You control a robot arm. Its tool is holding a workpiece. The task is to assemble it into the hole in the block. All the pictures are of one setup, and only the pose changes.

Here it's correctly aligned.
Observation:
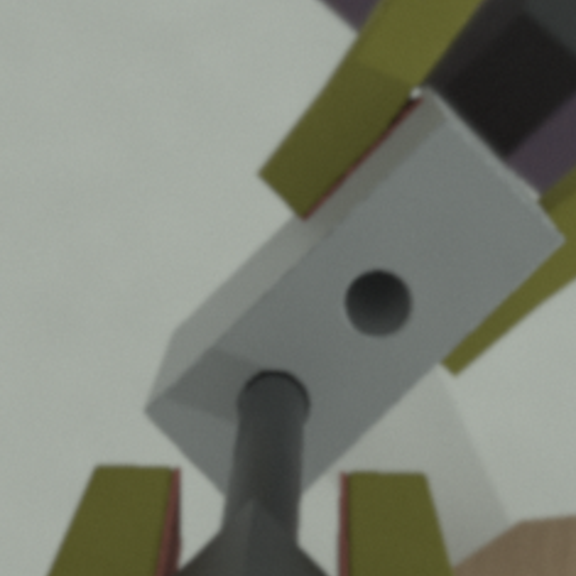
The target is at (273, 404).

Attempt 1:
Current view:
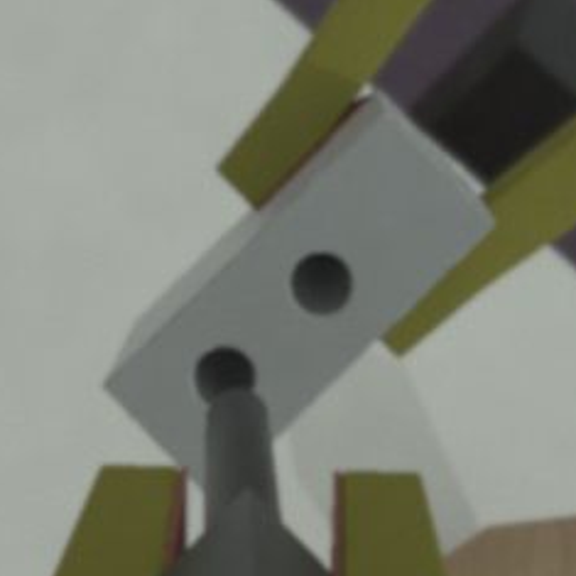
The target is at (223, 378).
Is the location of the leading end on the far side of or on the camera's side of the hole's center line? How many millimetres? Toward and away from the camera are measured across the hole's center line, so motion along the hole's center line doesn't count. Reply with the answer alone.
0.6 mm to the far side
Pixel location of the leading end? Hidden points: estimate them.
(237, 418)
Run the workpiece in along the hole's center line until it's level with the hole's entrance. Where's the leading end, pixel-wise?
(243, 387)

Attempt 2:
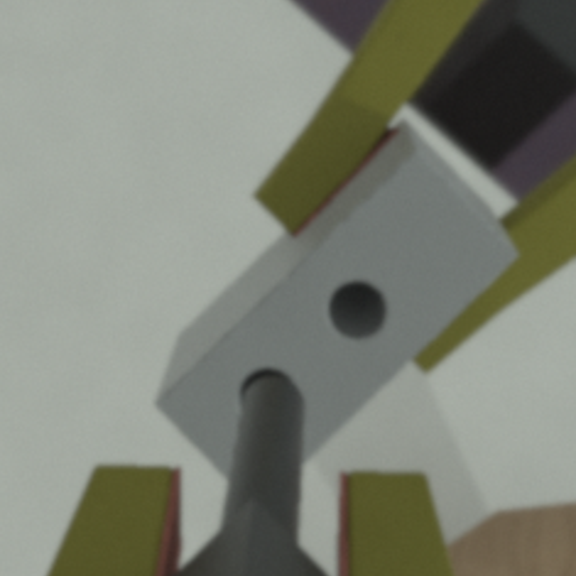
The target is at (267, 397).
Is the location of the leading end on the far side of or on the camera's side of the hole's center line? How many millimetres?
8.4 mm to the camera's side
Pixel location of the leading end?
(273, 405)
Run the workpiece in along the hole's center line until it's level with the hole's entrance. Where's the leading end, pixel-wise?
(280, 339)
